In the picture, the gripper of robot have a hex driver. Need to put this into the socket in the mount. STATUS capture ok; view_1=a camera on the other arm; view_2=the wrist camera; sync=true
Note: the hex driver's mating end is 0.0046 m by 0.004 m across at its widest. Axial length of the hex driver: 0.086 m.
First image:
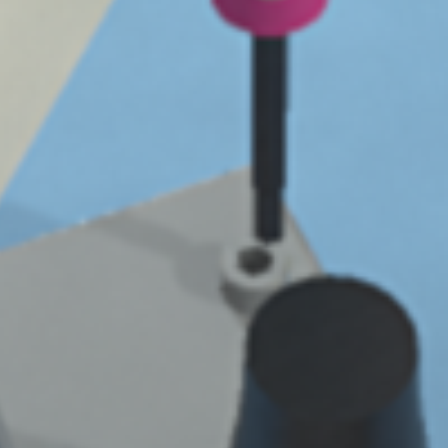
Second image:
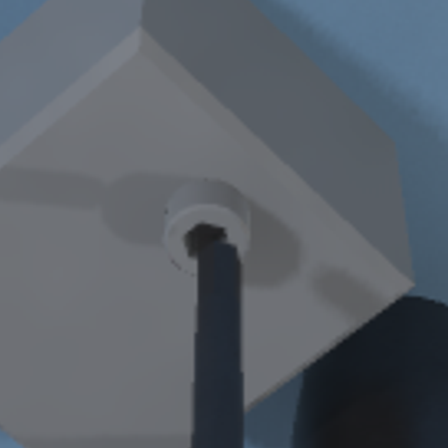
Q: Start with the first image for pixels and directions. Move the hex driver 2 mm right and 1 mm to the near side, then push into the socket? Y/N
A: No. That move goes the wrong way. Move the hex driver 2 mm left and 1 mm to the near side. Then guide it straight in.

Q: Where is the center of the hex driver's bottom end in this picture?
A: (268, 233)

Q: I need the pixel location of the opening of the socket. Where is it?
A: (254, 260)

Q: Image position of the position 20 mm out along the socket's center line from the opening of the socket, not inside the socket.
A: (253, 160)

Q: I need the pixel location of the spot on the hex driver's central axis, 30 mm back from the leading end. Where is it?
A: (269, 74)

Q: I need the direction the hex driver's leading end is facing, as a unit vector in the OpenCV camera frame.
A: [-0.02, 0.78, 0.63]

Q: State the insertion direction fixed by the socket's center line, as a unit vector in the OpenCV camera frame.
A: [-0.01, 0.78, 0.63]

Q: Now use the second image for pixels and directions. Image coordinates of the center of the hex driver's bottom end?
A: (219, 257)

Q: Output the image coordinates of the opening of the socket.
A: (206, 242)

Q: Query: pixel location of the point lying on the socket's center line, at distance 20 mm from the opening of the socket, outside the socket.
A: (202, 353)

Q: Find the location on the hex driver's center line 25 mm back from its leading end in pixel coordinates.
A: (217, 404)

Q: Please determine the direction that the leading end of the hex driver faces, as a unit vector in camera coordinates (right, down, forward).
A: [-0.01, -0.45, 0.89]

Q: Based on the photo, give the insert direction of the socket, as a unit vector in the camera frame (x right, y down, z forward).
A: [-0.01, -0.46, 0.89]

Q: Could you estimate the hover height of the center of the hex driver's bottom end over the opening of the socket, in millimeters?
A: 5 mm

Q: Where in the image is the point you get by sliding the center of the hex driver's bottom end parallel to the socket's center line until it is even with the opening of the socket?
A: (220, 232)

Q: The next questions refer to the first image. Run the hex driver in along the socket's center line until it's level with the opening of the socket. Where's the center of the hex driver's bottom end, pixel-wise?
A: (268, 256)
